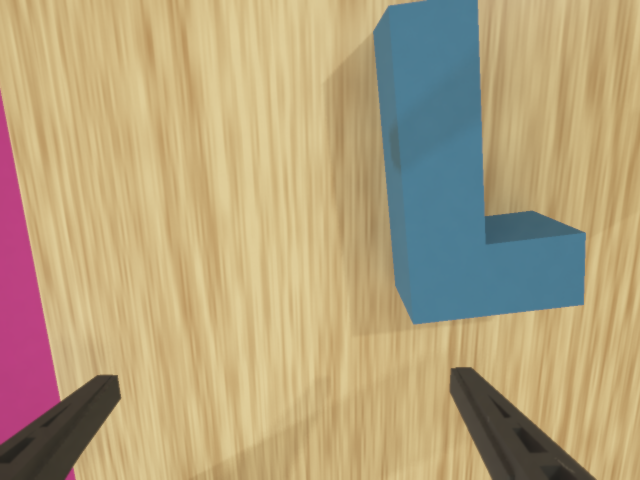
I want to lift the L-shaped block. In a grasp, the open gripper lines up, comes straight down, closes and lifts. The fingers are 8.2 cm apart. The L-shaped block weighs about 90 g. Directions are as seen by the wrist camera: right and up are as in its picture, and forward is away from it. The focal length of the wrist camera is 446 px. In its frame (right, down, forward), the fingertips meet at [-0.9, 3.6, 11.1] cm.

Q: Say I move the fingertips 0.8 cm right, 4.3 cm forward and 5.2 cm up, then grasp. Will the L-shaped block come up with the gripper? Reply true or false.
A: false
